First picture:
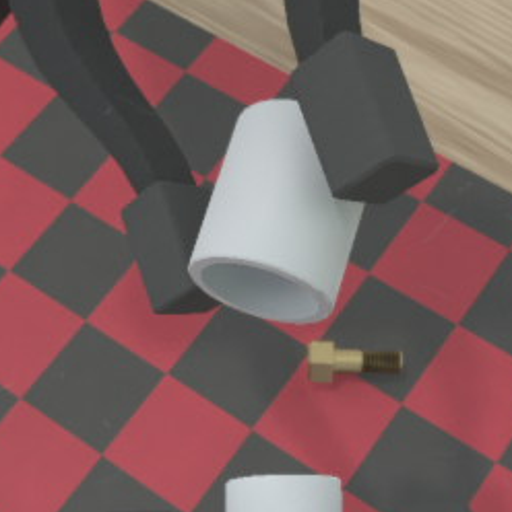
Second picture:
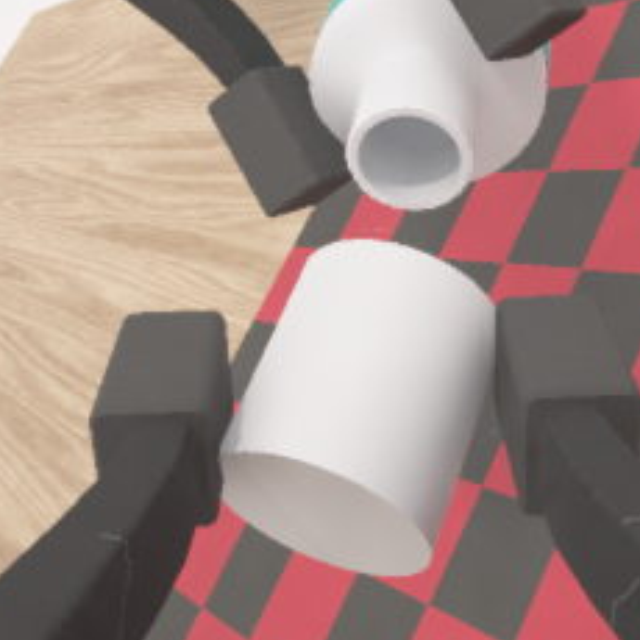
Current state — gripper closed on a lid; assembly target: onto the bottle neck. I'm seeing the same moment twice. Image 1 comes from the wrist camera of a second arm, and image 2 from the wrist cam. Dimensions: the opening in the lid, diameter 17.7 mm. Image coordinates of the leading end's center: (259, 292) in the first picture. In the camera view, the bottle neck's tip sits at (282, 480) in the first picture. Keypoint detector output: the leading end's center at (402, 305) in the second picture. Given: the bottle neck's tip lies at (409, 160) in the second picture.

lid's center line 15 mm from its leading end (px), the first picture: (288, 200)
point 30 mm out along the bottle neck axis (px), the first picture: (276, 272)
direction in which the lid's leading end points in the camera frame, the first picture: [-0.29, 0.94, -0.19]
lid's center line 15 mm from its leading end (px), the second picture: (352, 430)
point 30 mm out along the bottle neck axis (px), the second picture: (371, 323)
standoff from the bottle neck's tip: 27.6 mm
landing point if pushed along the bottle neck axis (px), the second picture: (432, 157)
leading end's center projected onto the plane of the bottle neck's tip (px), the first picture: (264, 482)

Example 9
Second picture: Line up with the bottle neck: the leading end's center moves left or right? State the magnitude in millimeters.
2.7 mm left

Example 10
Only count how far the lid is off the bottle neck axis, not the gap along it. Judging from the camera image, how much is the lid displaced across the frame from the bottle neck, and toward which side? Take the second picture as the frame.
2.7 mm toward the right

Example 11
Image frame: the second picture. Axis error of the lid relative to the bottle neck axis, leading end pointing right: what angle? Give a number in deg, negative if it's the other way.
9

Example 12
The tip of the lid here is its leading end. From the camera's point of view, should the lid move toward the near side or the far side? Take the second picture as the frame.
Toward the far side.

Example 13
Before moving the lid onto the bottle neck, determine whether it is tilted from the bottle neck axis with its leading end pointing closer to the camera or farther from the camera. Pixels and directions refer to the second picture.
closer

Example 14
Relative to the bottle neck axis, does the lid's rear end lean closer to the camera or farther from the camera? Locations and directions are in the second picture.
farther
